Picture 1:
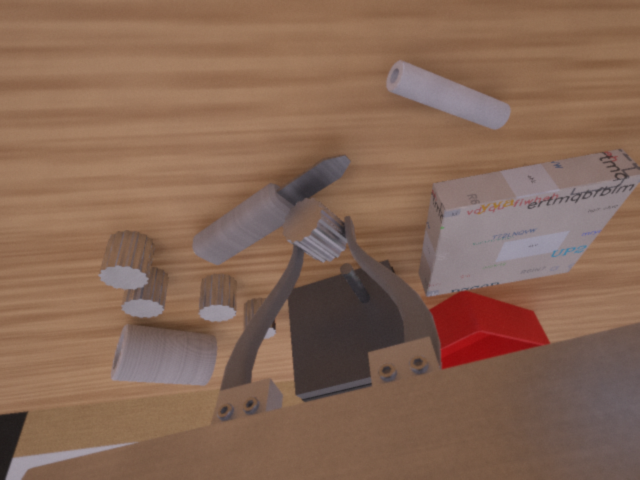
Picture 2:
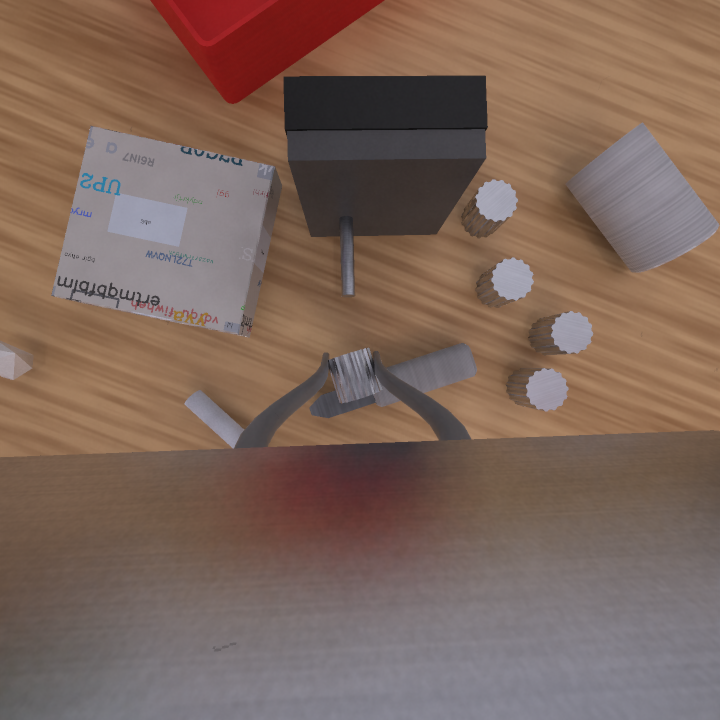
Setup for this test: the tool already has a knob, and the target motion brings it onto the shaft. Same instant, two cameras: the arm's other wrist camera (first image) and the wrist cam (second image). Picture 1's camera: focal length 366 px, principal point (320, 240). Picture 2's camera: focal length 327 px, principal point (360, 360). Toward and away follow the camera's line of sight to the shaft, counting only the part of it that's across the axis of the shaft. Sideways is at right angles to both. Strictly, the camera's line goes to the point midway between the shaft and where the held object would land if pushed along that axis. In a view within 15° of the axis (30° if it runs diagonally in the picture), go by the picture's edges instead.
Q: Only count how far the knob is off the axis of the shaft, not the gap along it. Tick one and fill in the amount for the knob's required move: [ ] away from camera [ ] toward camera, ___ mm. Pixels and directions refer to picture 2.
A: Away from camera, 1 mm
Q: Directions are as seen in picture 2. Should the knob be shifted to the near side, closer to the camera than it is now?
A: No
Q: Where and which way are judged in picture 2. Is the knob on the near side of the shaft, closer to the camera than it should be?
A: Yes
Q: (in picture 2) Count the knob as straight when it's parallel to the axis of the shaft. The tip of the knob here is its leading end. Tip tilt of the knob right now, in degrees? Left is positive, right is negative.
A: +16°
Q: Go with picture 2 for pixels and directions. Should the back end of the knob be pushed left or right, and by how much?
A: Left, 16°
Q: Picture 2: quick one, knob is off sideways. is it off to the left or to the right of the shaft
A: to the left
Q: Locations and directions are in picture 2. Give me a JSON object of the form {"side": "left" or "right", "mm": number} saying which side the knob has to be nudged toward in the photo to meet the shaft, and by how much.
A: {"side": "right", "mm": 1}
